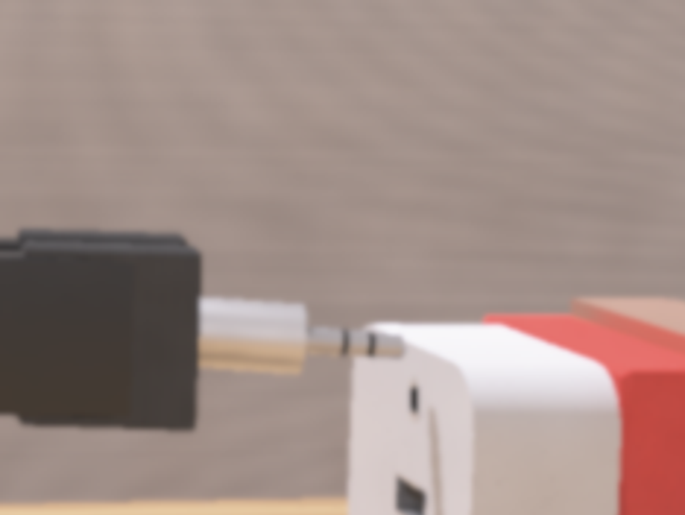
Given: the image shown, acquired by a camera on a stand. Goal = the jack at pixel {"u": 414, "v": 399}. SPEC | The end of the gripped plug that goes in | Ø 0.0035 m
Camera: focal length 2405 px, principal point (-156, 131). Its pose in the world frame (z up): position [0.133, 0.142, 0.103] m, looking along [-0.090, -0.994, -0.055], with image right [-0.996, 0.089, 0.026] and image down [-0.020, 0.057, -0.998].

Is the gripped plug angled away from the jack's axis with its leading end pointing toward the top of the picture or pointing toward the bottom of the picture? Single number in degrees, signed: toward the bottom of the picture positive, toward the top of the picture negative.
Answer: 4

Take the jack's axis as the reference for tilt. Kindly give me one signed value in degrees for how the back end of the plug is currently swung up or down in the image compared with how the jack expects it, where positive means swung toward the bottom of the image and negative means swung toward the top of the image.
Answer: -4°

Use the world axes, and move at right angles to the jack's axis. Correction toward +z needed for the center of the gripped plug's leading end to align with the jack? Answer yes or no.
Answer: no

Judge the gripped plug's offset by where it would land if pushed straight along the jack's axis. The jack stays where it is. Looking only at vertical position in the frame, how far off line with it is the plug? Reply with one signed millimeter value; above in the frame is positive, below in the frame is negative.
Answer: +7.1 mm

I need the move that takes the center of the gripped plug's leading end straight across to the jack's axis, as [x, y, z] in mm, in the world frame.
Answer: [0.0, -4.3, -7.8]

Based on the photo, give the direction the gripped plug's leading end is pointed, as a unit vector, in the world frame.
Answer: [-0.99, 0.13, -0.04]

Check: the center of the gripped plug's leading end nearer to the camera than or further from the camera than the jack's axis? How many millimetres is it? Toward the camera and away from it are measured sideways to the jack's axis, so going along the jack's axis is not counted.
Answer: nearer, 5.5 mm

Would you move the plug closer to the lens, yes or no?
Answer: No

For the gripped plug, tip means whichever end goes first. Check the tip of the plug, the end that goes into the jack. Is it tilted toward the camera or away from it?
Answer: Toward the camera

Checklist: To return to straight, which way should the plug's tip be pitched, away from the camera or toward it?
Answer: The tip should be pitched 7° away from the camera.

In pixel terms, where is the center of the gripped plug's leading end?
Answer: (404, 347)

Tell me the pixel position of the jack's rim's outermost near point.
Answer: (419, 399)

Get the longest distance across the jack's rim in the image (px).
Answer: 31 px

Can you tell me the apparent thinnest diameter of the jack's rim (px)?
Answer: 10 px

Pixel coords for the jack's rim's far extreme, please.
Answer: (409, 399)

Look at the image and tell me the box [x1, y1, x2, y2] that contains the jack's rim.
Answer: [409, 384, 419, 414]

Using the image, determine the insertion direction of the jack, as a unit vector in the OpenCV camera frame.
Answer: [1.00, 0.02, 0.09]

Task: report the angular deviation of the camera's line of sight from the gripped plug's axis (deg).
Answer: 79°

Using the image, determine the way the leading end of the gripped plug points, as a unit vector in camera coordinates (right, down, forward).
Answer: [1.00, 0.07, -0.03]

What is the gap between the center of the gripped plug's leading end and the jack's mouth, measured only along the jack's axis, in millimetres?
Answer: 3.1 mm

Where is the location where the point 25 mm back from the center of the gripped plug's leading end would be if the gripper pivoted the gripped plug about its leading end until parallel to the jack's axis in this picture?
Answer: (222, 344)

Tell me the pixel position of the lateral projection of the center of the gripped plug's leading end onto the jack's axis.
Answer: (392, 399)
